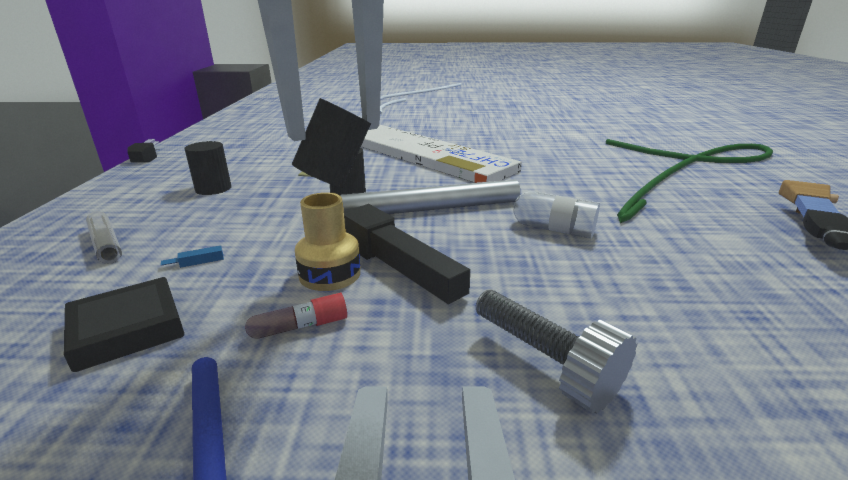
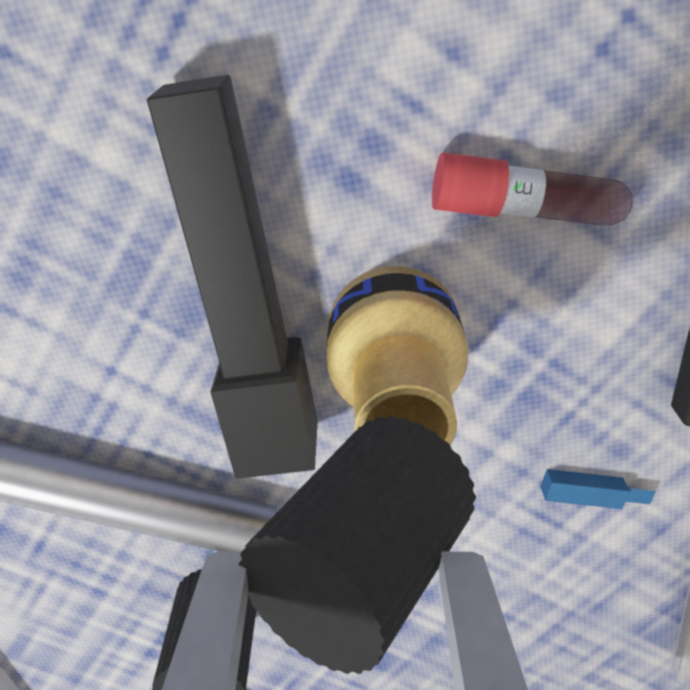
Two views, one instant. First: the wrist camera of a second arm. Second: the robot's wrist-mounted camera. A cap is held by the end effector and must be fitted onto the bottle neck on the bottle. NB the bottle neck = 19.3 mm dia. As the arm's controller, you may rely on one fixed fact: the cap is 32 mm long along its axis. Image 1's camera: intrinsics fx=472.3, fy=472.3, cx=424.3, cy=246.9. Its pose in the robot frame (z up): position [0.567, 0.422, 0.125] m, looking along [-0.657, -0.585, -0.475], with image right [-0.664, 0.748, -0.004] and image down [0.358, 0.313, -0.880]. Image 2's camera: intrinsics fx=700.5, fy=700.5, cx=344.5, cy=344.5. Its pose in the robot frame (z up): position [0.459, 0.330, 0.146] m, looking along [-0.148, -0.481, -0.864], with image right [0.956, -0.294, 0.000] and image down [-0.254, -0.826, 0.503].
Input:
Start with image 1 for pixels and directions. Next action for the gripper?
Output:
Swing the cap's rear end 30° to the left and 12° nearer to the camera, pivoting on its leading end. Shift the cap 1.9 mm nearer to the camera. Then slide it straight on.
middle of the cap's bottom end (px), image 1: (317, 175)
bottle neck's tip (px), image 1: (321, 199)
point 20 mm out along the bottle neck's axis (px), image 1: (316, 158)
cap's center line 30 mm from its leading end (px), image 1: (344, 114)
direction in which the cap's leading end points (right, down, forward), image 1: [-0.43, 0.89, 0.15]
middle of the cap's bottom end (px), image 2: (409, 477)
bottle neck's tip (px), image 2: (406, 429)
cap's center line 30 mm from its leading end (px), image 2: (314, 598)
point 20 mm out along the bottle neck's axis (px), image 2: (415, 503)
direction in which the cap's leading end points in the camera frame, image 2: [0.52, -0.45, 0.73]
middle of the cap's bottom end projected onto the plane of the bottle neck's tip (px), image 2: (404, 437)
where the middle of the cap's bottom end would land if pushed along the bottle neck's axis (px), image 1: (320, 198)
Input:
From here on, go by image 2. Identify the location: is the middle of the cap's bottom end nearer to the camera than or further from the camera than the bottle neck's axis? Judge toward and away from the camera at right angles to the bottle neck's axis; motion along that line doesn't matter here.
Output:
further
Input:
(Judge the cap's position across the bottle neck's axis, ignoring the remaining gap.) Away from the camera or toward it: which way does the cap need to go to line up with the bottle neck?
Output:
toward
